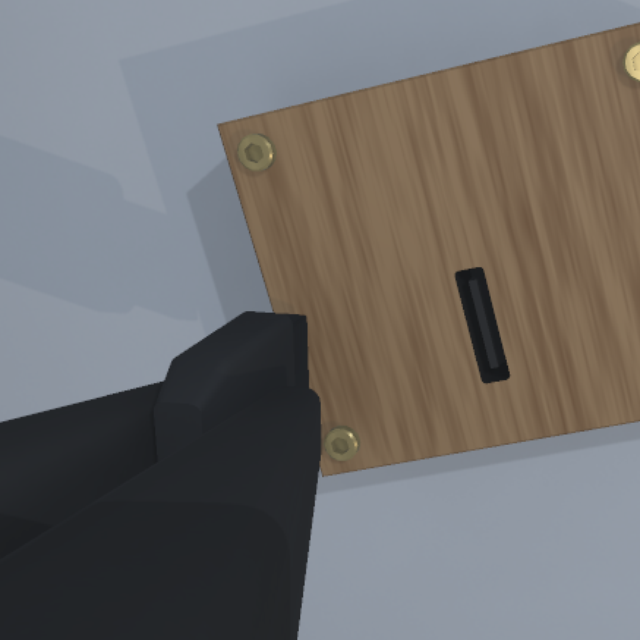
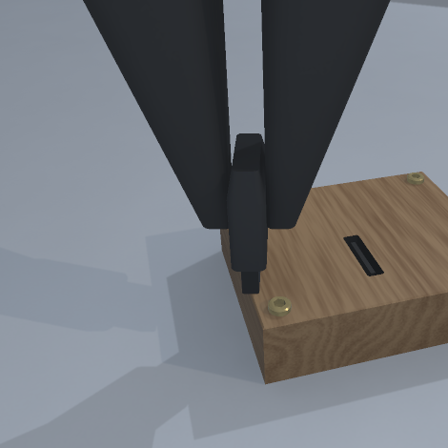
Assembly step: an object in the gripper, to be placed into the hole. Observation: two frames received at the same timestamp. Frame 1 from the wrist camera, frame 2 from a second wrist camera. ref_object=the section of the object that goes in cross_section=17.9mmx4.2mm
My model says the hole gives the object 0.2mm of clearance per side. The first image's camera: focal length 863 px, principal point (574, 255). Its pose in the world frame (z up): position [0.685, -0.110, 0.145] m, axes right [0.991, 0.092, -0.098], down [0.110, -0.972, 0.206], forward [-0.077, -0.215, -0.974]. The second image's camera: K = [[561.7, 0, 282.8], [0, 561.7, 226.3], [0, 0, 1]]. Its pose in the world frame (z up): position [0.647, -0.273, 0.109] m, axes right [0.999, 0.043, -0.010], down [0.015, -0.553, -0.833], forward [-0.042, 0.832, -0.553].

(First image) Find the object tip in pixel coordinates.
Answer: (296, 367)
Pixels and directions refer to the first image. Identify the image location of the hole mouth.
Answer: (482, 326)
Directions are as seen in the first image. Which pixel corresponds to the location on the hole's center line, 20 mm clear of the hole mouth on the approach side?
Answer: (451, 369)
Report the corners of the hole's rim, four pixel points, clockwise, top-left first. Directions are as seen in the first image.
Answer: (453, 271), (482, 265), (511, 379), (482, 384)
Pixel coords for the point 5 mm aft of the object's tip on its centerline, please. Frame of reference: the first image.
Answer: (283, 379)
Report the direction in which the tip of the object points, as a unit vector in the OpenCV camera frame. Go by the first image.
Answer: [0.09, -0.24, 0.97]
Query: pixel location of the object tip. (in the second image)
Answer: (252, 270)
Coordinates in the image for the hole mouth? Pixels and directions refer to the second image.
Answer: (362, 254)
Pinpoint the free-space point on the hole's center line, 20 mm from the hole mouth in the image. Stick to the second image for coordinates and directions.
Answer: (368, 190)
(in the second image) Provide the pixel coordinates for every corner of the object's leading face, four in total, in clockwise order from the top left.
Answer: (246, 249), (261, 249), (259, 294), (241, 294)
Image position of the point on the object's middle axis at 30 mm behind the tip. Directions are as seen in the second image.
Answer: (248, 167)
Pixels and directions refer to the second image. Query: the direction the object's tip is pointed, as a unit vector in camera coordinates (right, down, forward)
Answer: [0.00, 0.82, 0.58]
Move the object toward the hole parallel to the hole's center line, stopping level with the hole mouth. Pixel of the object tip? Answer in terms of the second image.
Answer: (252, 275)
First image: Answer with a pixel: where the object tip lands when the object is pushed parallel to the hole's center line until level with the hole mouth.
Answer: (300, 364)
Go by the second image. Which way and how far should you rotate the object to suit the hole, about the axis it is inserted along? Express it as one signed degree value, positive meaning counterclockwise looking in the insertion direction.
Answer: +15.7°
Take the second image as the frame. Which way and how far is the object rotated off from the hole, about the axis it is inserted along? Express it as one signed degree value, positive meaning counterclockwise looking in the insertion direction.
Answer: -15.7°
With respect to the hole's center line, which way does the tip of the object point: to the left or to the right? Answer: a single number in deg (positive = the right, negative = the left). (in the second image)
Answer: -0.7
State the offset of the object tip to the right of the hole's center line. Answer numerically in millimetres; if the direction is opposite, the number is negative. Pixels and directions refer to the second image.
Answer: -28.8
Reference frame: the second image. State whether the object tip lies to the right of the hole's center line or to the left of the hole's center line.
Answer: left
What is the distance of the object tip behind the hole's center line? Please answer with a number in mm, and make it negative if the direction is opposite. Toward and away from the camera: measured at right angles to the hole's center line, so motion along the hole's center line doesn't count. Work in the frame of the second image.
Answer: -10.1
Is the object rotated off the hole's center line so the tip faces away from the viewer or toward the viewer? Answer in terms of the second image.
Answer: away
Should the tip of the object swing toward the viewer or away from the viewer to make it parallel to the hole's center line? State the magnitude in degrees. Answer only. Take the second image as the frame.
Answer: toward, 1.8°
